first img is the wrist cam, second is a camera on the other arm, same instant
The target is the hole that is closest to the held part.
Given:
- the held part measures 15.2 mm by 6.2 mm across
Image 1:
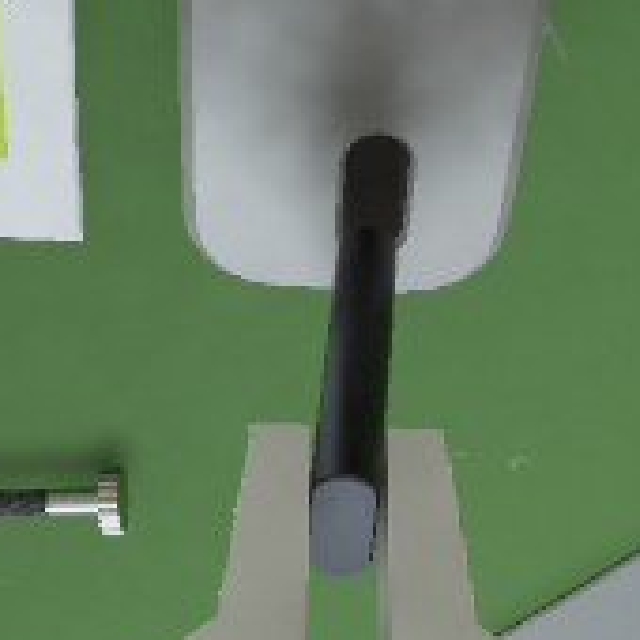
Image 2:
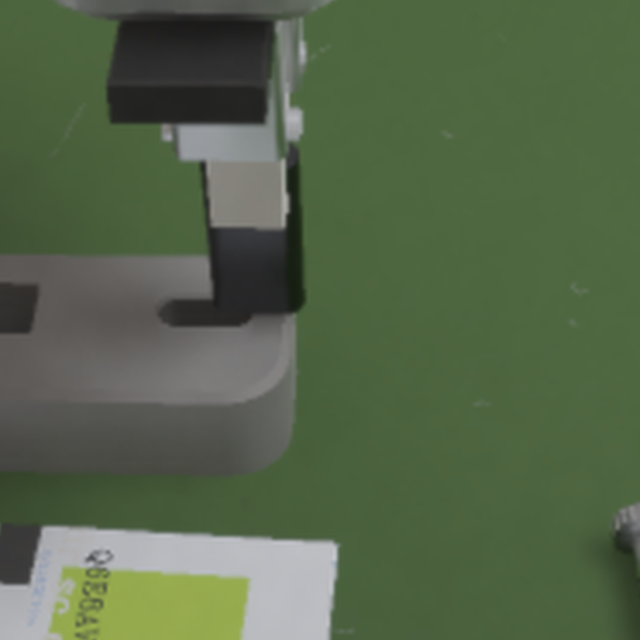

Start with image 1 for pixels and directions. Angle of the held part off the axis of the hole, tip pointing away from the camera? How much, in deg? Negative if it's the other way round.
0

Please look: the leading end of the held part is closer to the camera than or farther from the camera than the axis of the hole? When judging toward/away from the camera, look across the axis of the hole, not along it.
farther

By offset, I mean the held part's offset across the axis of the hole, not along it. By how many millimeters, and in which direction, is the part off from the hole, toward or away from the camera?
8.9 mm away from the camera

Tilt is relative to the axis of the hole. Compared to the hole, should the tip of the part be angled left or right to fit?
Left.

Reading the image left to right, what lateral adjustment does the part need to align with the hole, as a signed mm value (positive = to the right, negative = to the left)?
+1.2 mm

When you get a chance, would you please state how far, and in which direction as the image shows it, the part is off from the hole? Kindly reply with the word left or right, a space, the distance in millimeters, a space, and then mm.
left 1.2 mm
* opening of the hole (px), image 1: (374, 197)
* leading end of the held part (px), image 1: (364, 278)
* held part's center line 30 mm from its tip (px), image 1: (343, 503)
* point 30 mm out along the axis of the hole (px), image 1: (379, 417)
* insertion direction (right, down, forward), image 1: [0.01, -0.81, 0.59]
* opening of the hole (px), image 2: (205, 310)
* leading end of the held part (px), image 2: (259, 301)
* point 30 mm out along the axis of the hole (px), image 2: (193, 169)
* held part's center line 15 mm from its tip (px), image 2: (254, 236)
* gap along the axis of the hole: 0.26 cm
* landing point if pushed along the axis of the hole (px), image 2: (259, 312)
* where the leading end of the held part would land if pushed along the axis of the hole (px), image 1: (364, 262)

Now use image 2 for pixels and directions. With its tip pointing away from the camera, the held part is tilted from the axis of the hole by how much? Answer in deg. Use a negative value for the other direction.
4

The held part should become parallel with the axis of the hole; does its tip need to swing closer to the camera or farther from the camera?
closer

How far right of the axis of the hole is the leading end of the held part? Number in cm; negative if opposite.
0.89

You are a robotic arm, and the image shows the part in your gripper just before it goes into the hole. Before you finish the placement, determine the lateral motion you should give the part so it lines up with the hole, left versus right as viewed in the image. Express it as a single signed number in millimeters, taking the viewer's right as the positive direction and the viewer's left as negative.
-8.9 mm
